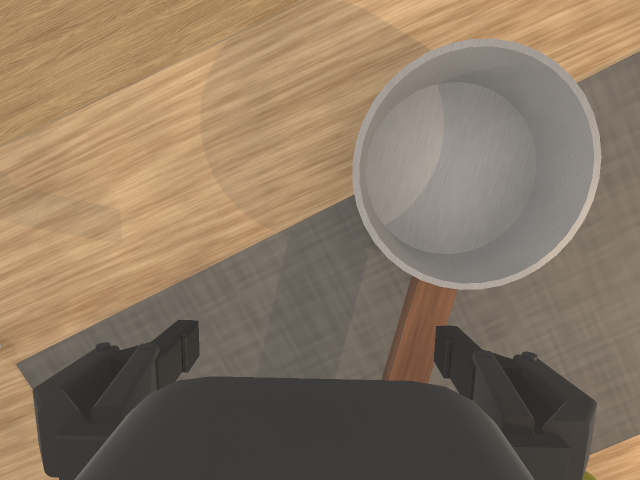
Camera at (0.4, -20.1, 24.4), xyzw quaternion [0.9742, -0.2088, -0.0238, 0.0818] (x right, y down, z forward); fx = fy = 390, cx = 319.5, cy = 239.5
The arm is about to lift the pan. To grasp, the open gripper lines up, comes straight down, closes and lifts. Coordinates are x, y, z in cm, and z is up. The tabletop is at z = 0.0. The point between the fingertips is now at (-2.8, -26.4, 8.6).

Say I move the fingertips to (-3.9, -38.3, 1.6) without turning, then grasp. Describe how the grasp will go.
It swings in the fingers, since they grip too far from its center of mass.

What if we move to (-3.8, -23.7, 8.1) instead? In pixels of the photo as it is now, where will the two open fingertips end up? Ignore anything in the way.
(154, 288) and (387, 293)

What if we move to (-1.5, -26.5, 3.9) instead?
(248, 294) and (433, 298)

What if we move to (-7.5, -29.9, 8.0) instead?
(149, 435) and (365, 440)

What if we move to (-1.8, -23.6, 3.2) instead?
(224, 247) and (406, 251)
